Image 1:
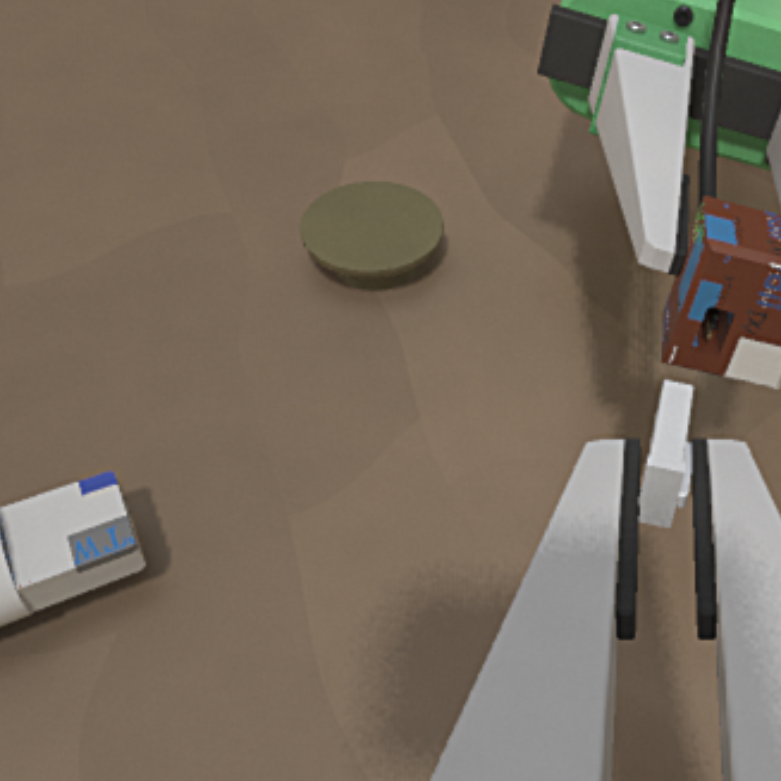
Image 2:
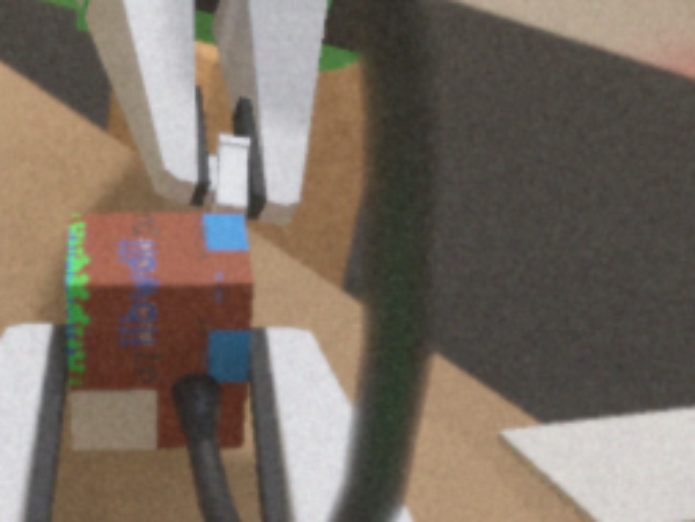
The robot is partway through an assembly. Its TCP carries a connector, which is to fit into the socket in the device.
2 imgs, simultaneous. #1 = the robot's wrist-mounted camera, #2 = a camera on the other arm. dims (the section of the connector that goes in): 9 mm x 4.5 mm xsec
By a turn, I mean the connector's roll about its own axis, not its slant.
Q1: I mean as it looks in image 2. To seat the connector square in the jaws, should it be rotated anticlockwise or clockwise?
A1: Clockwise
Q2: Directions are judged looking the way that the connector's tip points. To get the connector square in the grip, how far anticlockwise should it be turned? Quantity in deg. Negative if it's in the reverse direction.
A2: 10
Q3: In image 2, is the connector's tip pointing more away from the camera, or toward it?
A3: Toward
